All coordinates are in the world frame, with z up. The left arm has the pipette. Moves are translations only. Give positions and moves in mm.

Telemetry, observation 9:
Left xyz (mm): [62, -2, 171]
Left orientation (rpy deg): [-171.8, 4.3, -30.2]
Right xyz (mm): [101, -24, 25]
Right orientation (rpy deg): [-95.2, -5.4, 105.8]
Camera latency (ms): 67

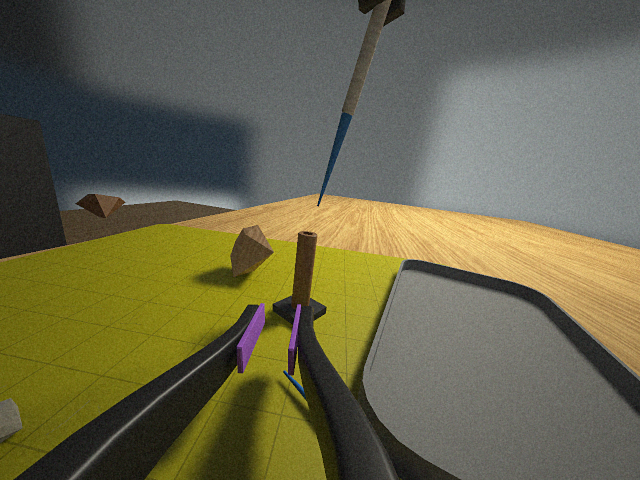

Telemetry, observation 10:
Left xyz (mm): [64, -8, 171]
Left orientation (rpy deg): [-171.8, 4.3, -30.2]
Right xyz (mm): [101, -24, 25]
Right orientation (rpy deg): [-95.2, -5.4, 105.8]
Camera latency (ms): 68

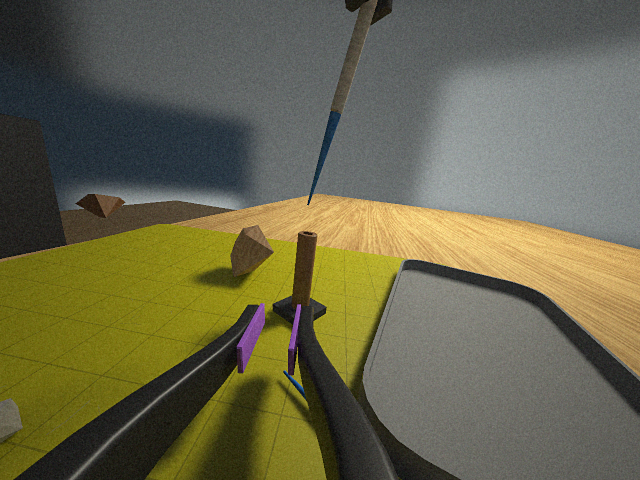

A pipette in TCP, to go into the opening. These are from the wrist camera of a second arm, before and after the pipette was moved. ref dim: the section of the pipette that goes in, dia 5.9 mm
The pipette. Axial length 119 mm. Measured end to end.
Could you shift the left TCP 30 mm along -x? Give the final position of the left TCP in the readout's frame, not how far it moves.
[34, -8, 171]
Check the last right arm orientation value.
[-95.2, -5.4, 105.8]
